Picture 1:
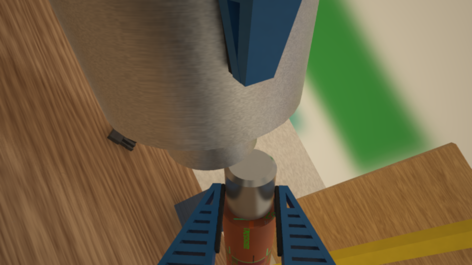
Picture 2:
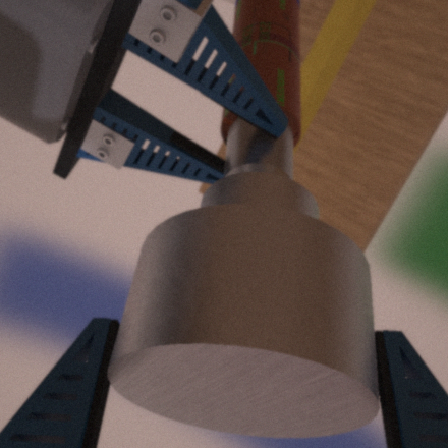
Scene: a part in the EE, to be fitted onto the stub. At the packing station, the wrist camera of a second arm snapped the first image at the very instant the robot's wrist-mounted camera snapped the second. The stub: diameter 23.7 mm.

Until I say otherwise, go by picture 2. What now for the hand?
Tilt the part's tail end 2° to the right, pivoting on its leading end. Move the part 0.8 mm to the left and 16.0 mm further from the camera. Then guide it straight on.
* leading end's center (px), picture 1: [212, 136]
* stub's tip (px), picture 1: [250, 163]
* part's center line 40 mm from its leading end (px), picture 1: [197, 18]
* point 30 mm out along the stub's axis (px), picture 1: [251, 104]
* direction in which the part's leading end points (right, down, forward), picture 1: [0.02, 0.75, 0.66]
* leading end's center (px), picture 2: [259, 211]
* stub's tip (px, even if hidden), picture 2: [257, 191]
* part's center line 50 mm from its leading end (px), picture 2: [240, 388]
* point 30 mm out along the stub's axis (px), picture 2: [253, 269]
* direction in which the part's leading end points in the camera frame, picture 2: [0.13, -0.79, 0.60]
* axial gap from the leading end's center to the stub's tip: 20.3 mm
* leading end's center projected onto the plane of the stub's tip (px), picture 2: [261, 158]
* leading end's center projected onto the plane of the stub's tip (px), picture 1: [216, 174]
